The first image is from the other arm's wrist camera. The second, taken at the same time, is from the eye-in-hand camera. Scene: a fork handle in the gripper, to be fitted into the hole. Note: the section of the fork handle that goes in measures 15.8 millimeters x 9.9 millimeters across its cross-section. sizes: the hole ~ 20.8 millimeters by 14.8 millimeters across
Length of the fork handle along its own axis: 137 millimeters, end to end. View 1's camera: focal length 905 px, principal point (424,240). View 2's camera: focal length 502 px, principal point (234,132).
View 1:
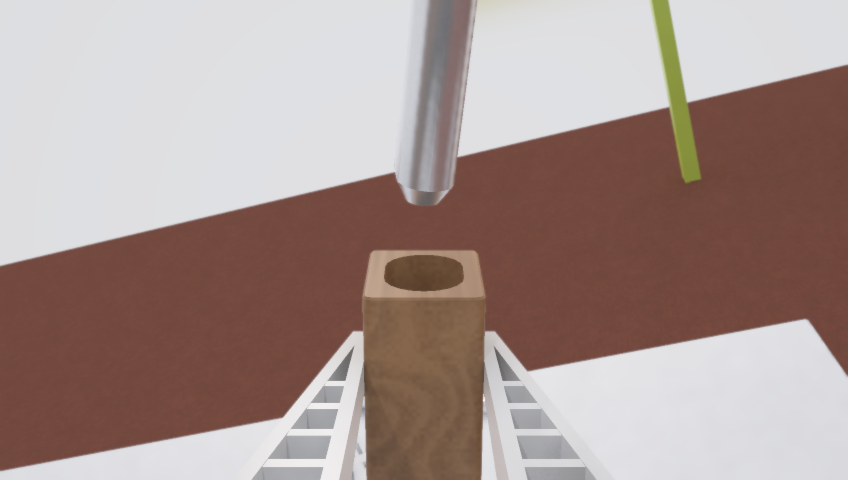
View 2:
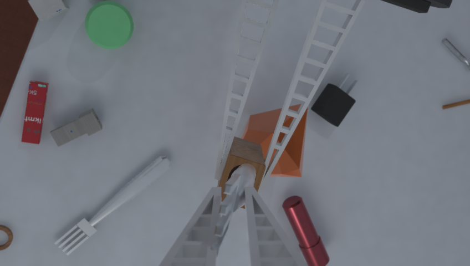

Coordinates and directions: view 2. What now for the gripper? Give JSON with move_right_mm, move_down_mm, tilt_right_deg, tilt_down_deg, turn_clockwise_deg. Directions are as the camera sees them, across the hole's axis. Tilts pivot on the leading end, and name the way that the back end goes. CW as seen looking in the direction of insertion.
{"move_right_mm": -2.7, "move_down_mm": 7.0, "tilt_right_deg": 3, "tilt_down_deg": 10, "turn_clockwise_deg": 6}

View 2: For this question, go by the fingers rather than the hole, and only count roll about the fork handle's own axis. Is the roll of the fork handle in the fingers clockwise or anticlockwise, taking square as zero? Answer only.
clockwise
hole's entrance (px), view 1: (424,272)
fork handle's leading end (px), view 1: (421,195)
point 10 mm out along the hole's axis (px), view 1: (424,220)
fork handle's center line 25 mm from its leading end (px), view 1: (437,53)
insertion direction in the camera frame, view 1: [0.00, 0.96, 0.29]
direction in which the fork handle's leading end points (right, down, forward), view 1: [-0.10, 0.90, 0.43]
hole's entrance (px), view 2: (240,182)
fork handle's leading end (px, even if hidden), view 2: (245,178)
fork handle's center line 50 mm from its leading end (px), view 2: (240,187)
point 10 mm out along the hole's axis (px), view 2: (240,187)
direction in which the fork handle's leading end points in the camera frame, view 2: [0.07, 0.01, 1.00]
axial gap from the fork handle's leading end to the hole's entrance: 16.8 mm
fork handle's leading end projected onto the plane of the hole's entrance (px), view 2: (245,170)
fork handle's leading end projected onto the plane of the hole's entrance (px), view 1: (421,285)
